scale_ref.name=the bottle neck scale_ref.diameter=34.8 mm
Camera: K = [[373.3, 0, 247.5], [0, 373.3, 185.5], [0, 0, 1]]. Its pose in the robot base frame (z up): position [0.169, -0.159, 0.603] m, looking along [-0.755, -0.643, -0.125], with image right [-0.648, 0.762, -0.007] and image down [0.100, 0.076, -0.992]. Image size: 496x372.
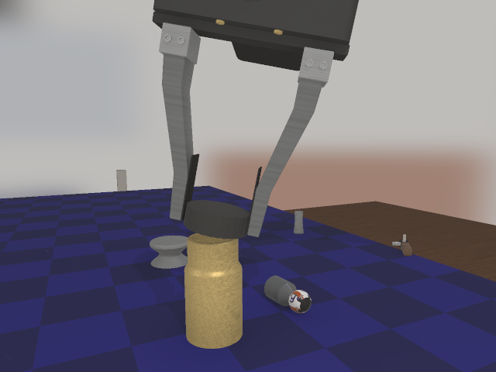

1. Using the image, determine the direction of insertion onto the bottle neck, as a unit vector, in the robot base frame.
[0.00, 0.00, -1.00]
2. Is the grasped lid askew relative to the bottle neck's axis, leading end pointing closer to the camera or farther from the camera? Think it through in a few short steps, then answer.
If it were straight, the grasped lid would be seen about 76° from end-on
It's seen about 74° from end-on
Its upper end leans 76 - 74 = 2° closer to the camera, so its leading end points farther from the camera
So: farther
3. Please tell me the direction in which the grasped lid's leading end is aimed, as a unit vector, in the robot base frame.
[0.10, -0.17, -0.98]
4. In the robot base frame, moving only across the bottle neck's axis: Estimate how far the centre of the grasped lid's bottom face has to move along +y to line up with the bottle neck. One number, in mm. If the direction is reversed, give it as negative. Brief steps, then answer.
Move right ≈ -2.0 mm, along [-0.72, 0.70, 0.00]
Move farther from the camera ≈ 9.7 mm, along [-0.70, -0.72, 0.00]
y: -2.0 × 0.7 + 9.7 × -0.72 = -8.4 mm
So: -8.4
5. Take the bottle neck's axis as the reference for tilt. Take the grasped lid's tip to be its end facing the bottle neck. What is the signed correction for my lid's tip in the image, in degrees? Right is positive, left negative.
11°
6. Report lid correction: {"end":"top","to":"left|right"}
{"end":"top","to":"left"}
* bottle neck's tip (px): [212, 237]
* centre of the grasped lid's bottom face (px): [215, 228]
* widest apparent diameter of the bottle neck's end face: 49 px
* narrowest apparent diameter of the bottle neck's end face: 13 px
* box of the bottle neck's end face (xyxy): [188, 231, 237, 243]
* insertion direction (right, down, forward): [0.01, 0.99, 0.13]
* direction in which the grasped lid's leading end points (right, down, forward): [-0.19, 0.97, 0.15]
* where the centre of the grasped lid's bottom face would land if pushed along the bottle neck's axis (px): [215, 240]
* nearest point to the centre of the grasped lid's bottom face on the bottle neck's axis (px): [212, 224]
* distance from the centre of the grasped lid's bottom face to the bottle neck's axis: 9.9 mm
